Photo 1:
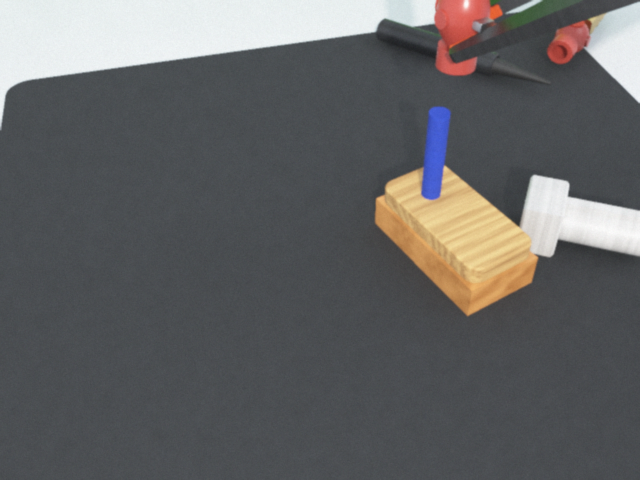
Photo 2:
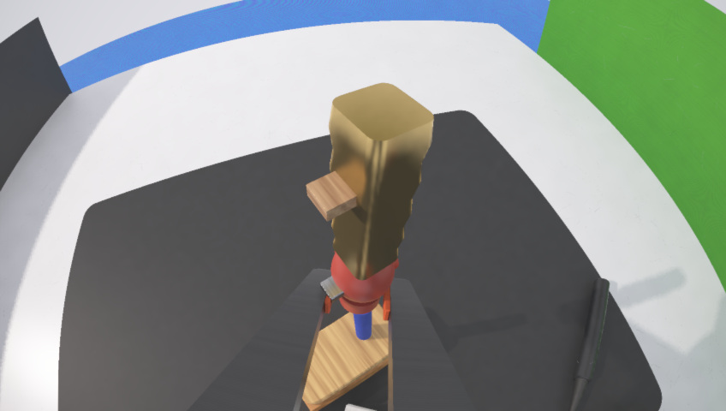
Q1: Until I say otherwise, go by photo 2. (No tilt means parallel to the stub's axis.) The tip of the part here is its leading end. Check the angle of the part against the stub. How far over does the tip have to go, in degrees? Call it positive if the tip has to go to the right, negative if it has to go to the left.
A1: +4.1°
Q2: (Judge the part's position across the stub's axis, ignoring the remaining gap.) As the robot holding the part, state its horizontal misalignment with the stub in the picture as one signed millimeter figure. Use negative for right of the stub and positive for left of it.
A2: +0.8 mm
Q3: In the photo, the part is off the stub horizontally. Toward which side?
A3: The left side
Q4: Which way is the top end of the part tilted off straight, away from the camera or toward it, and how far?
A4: Toward the camera, 1.8 degrees
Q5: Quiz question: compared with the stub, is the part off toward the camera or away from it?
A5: Toward it
